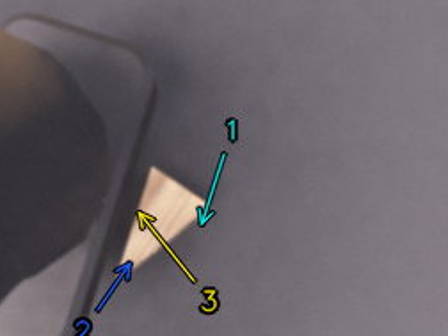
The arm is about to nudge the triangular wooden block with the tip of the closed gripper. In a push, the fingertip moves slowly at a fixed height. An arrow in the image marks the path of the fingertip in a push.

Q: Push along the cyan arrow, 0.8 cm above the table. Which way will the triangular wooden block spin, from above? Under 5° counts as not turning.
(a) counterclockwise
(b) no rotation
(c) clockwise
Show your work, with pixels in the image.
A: The push goes from (224, 153) to (201, 223).
In the image, it goes mostly down.
The center of mass is at (160, 218).
The push's line passes right of the center of mass.
Pushing down, right of the center of mass, turns it clockwise.
Answer: c
